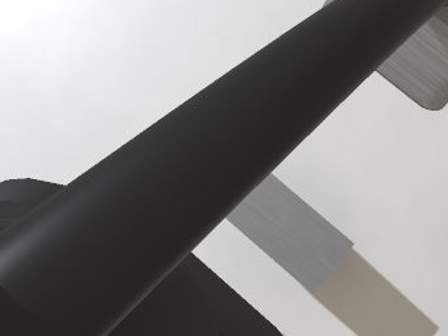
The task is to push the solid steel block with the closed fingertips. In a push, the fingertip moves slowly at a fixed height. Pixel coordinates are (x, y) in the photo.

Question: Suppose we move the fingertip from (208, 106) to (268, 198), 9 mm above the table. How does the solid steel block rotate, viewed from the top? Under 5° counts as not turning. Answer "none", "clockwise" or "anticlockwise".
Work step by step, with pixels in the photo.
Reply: In the photo, it goes mostly down.
The center of mass is at (286, 227).
The push's line passes through the center of mass.
Pushing down, through the center of mass, slides it with almost no turn.
Answer: none
